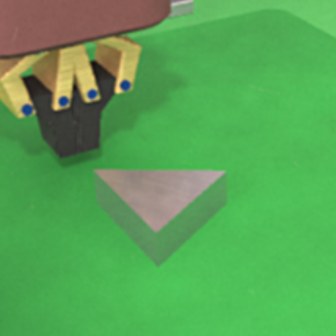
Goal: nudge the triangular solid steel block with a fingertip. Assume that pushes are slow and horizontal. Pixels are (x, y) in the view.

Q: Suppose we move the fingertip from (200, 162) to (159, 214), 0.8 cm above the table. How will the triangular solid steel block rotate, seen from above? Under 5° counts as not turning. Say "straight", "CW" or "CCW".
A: CW
